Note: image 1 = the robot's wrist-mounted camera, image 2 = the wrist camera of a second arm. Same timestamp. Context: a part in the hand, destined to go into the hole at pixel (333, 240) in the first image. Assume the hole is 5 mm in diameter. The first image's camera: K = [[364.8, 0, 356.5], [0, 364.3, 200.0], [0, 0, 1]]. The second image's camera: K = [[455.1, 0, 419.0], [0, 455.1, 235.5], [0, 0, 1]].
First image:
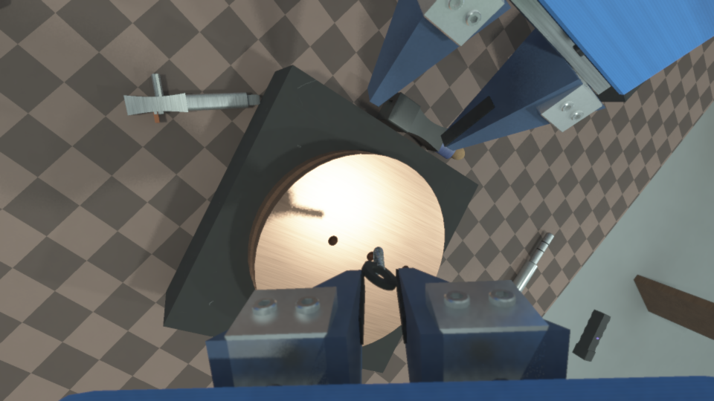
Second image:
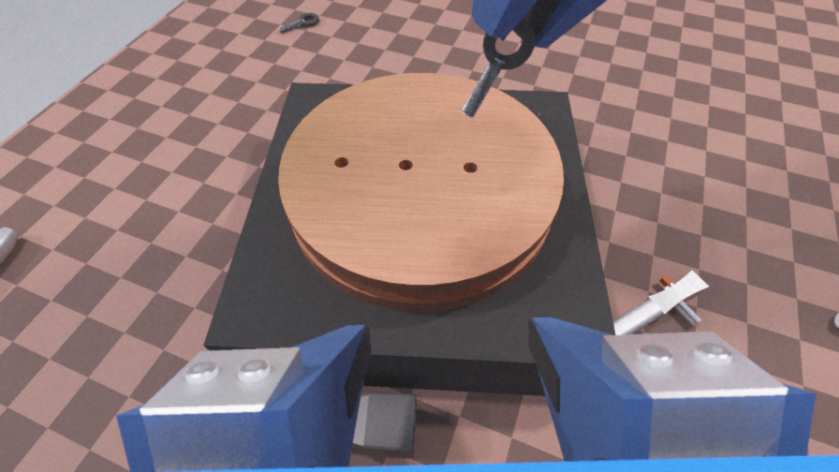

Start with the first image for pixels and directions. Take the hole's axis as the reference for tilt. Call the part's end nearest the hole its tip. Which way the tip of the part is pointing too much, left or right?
It points too much to the right.
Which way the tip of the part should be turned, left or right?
It should be turned to the left.
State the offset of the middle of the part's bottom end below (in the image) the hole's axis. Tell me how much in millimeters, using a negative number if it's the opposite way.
-5.1
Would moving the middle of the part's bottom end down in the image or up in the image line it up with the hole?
Down
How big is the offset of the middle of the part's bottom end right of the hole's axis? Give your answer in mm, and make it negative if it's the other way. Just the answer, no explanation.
7.1
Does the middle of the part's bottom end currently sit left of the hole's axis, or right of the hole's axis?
Right
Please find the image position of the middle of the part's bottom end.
(378, 251)
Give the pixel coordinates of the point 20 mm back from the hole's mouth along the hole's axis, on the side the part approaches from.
(350, 256)
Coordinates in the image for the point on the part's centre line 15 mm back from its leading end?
(379, 267)
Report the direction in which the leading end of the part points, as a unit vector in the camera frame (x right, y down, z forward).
[0.04, -0.24, 0.97]
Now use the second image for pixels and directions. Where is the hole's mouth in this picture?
(470, 167)
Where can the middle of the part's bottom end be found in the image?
(467, 113)
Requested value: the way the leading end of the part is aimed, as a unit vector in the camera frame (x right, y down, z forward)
[-0.41, 0.66, 0.63]
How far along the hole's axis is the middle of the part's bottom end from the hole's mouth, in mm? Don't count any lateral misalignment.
30.5 mm
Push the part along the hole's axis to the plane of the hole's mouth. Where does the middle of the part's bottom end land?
(460, 184)
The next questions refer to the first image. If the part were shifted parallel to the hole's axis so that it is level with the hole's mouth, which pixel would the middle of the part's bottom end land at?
(347, 228)
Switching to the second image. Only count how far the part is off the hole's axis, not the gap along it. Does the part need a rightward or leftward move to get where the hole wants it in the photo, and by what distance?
Rightward, 2.9 mm
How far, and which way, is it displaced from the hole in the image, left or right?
2.9 mm left
